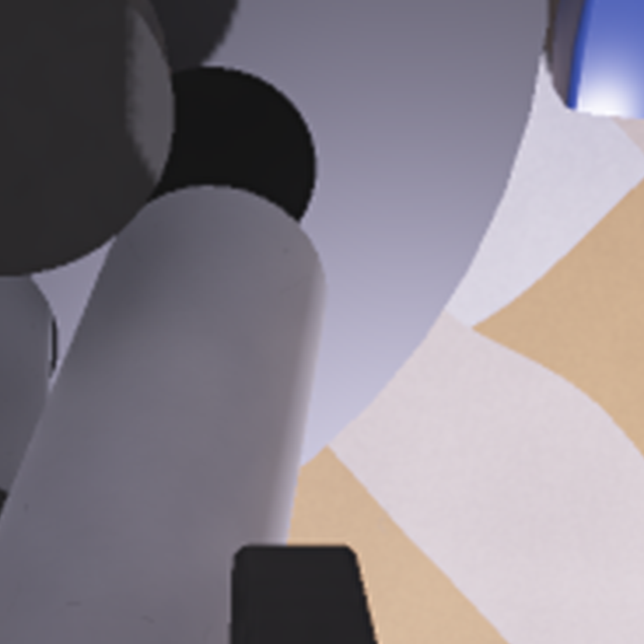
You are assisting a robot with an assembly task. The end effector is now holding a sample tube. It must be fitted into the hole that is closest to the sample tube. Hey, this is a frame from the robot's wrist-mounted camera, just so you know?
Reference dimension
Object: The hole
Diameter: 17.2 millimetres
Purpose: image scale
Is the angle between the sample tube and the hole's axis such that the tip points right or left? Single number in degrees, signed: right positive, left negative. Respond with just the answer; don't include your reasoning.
+9.3
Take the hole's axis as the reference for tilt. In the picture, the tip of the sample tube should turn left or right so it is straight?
left
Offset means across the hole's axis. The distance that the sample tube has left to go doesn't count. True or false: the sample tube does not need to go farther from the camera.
True
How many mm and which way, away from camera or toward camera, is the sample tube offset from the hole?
1.0 mm away from the camera.
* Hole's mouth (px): (208, 171)
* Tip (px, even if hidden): (214, 288)
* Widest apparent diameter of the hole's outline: 217 px
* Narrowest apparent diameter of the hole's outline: 204 px
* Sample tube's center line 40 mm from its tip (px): (138, 555)
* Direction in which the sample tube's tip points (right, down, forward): [0.15, -0.43, 0.89]
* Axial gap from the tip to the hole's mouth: 22.1 mm
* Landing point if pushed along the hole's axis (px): (199, 185)
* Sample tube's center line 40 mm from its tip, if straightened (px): (255, 554)
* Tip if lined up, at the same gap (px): (225, 273)
